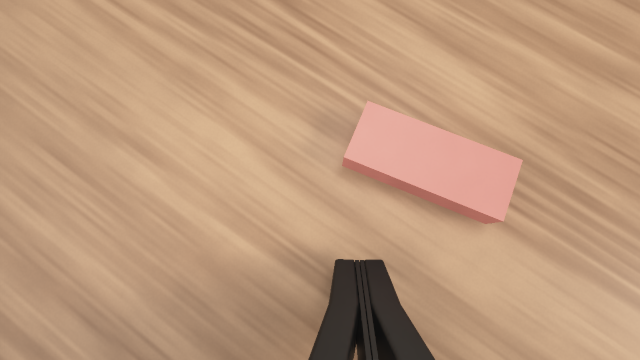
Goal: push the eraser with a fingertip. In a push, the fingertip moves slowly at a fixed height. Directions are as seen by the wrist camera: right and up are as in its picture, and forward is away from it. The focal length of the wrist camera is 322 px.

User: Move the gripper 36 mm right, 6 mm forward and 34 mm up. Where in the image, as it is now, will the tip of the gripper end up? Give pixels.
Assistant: (463, 170)

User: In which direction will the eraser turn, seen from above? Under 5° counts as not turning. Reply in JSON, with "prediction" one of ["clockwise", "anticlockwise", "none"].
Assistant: {"prediction": "anticlockwise"}
